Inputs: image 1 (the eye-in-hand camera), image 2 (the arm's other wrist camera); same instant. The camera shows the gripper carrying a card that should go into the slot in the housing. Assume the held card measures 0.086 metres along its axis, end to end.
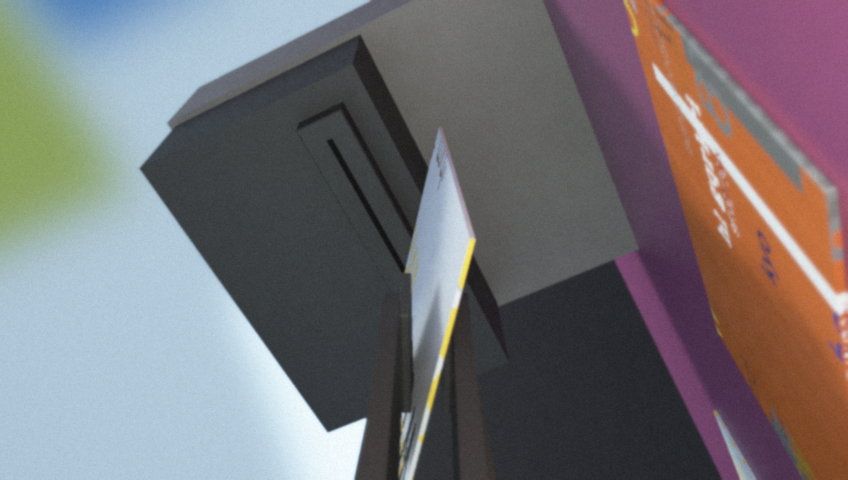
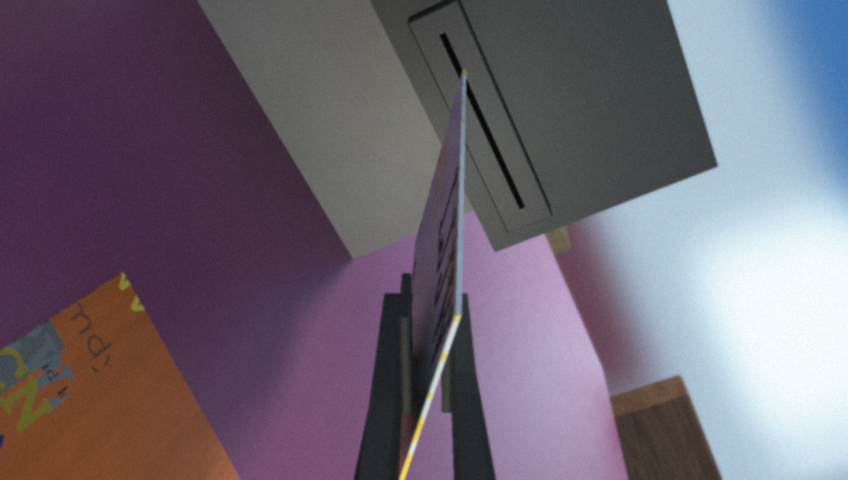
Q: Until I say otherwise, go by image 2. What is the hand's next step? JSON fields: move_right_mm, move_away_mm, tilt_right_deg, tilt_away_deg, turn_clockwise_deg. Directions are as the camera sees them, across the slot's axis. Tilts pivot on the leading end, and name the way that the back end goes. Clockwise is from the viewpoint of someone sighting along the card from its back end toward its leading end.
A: {"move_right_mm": 12.4, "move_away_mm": -4.9, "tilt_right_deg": 1, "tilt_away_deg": -7, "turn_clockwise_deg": -38}

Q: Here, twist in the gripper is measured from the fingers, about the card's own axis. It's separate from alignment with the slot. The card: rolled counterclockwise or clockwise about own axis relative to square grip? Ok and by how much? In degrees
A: clockwise, 13 degrees
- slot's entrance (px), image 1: (375, 220)
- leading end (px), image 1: (417, 223)
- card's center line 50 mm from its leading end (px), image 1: (424, 300)
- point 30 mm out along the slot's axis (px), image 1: (370, 272)
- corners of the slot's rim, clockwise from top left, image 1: (327, 142), (333, 139), (418, 290), (412, 292)
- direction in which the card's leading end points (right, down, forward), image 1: [-0.04, -0.34, 0.94]
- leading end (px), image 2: (438, 163)
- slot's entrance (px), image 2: (484, 126)
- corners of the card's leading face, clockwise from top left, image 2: (461, 73), (464, 74), (419, 239), (416, 239)
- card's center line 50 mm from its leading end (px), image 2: (429, 289)
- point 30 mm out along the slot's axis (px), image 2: (488, 171)
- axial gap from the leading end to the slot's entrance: 13.1 mm
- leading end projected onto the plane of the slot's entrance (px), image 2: (439, 144)
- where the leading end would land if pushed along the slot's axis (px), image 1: (417, 202)

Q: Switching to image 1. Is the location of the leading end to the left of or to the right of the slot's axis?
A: right

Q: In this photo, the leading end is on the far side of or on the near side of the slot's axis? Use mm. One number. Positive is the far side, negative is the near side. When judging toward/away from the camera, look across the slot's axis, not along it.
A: -6.0

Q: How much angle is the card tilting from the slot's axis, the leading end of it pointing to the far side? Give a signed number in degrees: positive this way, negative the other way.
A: 8
